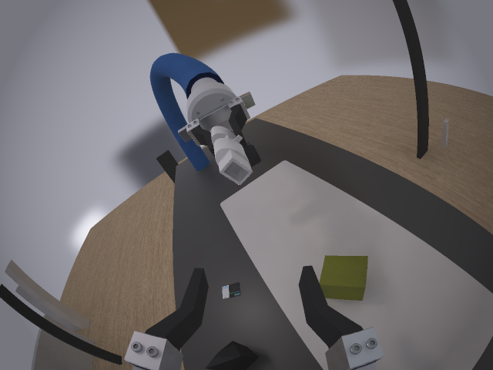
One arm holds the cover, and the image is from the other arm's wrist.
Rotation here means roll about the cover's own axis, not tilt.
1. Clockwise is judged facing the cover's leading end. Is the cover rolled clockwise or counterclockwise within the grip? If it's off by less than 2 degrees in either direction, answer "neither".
counterclockwise
